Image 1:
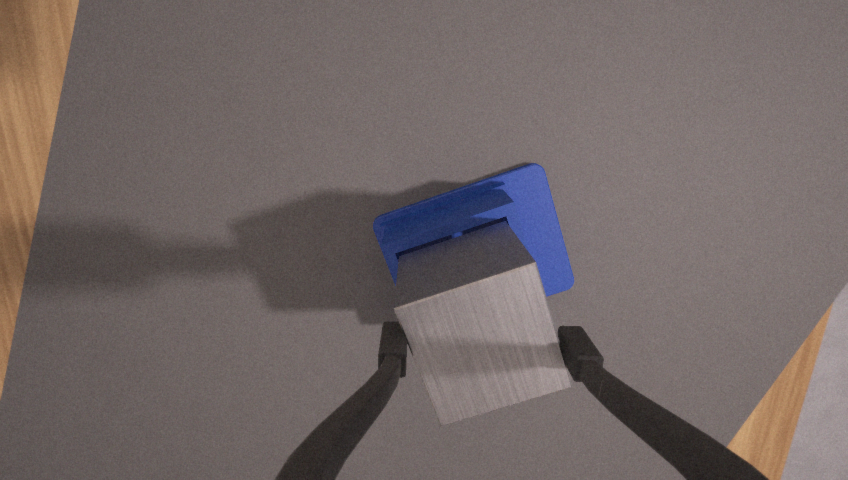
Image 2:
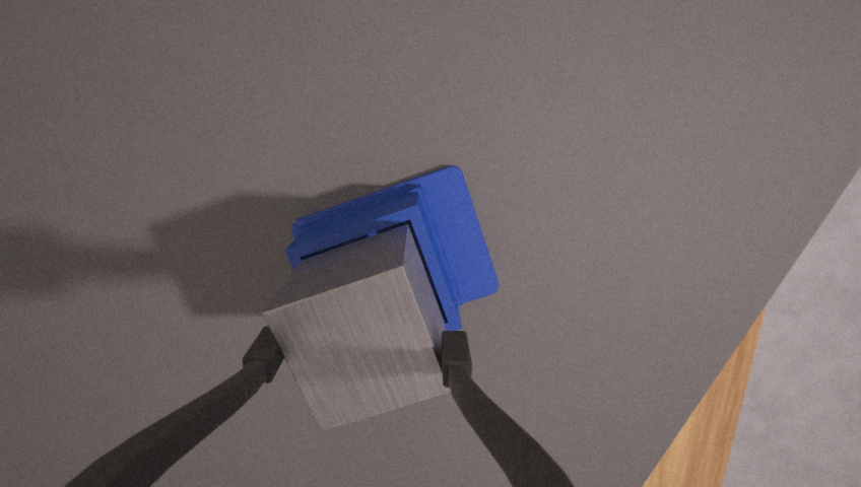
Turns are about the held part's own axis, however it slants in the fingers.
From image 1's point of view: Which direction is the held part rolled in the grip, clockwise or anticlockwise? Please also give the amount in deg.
Anticlockwise, 21°
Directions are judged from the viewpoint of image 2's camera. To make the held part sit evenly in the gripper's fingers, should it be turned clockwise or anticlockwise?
Clockwise
